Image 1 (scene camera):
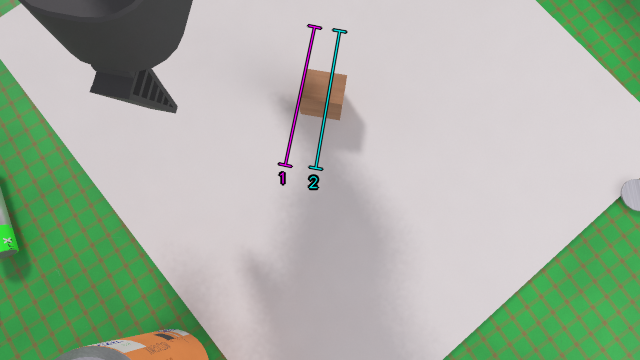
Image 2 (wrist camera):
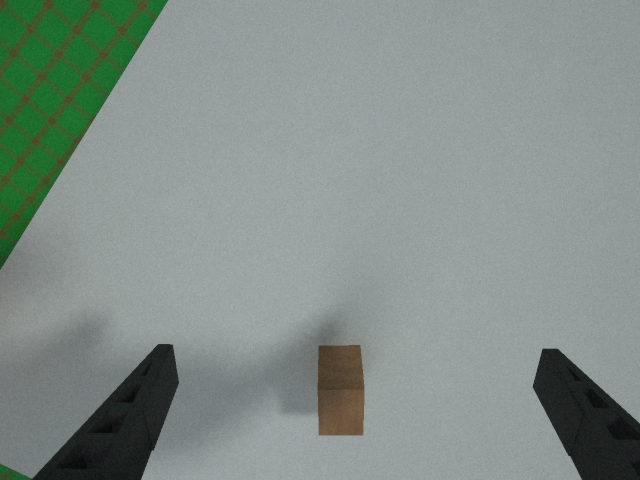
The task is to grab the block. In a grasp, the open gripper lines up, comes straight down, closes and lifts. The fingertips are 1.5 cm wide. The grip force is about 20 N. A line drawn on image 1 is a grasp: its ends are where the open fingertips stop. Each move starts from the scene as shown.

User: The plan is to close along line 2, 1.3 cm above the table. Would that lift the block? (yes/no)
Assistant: yes

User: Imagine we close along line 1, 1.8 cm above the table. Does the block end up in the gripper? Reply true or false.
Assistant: true
